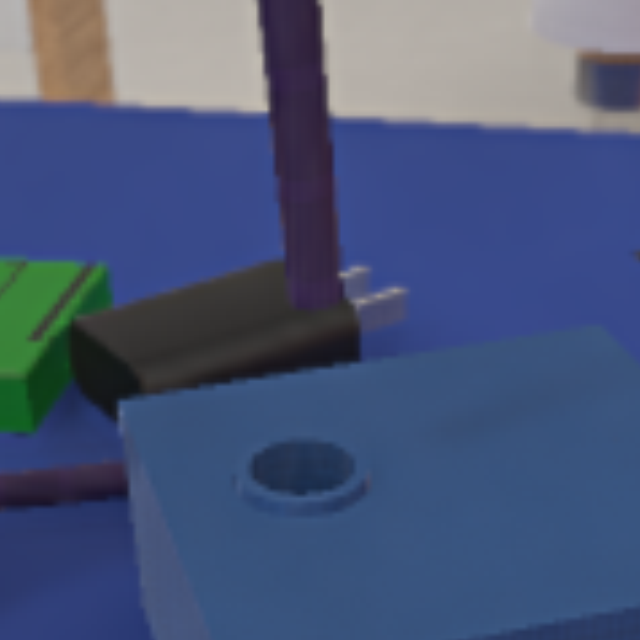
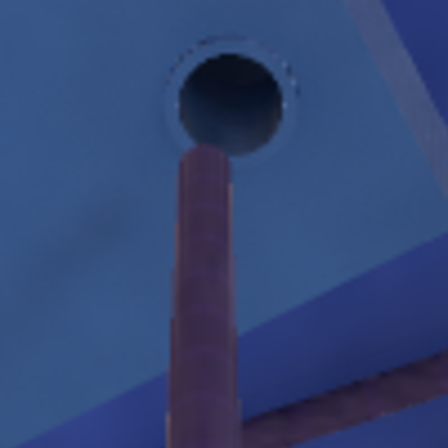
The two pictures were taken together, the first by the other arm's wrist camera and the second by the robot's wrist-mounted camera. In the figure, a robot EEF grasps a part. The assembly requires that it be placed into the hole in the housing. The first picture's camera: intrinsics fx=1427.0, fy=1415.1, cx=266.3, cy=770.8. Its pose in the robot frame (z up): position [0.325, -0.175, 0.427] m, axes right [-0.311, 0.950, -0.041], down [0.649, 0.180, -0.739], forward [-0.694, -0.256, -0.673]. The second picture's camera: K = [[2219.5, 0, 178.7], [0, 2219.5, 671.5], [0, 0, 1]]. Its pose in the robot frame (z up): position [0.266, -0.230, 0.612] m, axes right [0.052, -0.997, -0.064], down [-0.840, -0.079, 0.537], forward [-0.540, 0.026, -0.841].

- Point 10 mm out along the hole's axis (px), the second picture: (227, 132)
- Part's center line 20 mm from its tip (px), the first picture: (300, 120)
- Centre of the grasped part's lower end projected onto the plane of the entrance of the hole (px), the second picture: (214, 110)

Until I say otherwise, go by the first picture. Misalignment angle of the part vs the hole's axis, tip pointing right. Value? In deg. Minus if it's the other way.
4
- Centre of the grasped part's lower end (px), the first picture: (316, 297)
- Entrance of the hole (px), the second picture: (230, 106)
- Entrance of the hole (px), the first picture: (302, 466)

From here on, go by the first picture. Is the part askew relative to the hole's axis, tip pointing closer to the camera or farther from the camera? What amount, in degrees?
4° farther

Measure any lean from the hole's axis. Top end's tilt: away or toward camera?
toward
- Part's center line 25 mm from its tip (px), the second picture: (204, 232)
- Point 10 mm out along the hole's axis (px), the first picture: (300, 394)
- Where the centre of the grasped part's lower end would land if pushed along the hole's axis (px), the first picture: (319, 465)
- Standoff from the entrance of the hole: 22.1 mm
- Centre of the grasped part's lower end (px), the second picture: (204, 170)
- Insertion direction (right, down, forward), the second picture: [0.06, -0.54, 0.84]

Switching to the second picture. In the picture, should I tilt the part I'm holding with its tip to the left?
No
